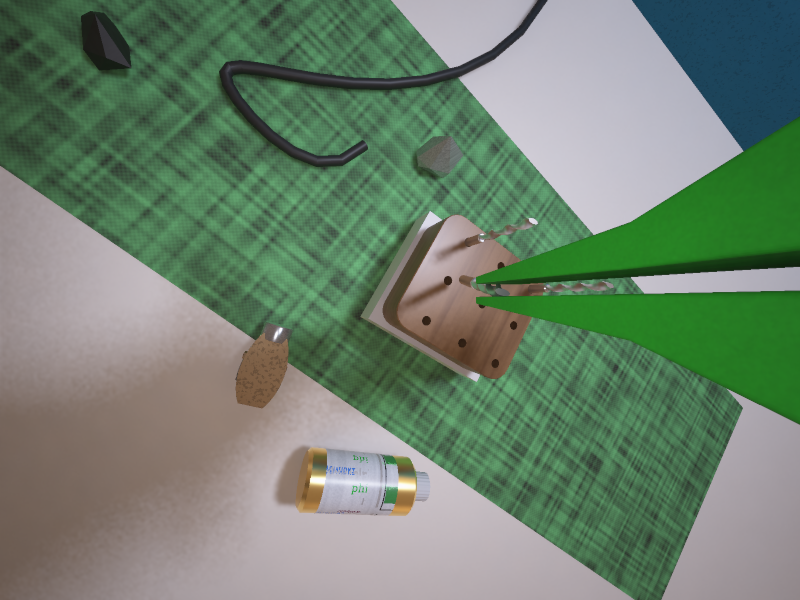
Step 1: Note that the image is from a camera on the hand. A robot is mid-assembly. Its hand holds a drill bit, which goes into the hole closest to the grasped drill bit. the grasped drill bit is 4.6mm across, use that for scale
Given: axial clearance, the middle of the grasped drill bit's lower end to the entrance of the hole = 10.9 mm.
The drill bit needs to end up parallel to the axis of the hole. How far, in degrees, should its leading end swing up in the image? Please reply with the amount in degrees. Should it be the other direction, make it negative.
-4
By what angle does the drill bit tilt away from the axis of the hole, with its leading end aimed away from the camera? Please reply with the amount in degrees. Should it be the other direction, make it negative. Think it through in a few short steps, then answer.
If it were straight, the drill bit would be seen about 31° from end-on
It's seen about 11° from end-on
Its tail end leans 31 - 11 = 20° toward the camera, so its leading end points away from the camera
=> +20
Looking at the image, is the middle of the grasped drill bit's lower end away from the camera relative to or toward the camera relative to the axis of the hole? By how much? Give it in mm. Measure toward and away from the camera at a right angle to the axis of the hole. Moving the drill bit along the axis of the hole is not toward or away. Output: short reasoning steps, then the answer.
Leading end at (463, 279), hole at (448, 280)
Gap along the axis ≈ 10.9 mm
Pushed straight in, it lands at (452, 280)
Its miss has a component of 4.7 px away from the camera
Scale that way ≈ 1.66 px/mm
Offset = 4.7 / 1.66 = 2.8 mm
=> 2.8 mm away
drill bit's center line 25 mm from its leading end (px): (473, 283)
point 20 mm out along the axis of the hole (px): (467, 278)
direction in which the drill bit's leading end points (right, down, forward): [0.02, -0.12, 0.99]
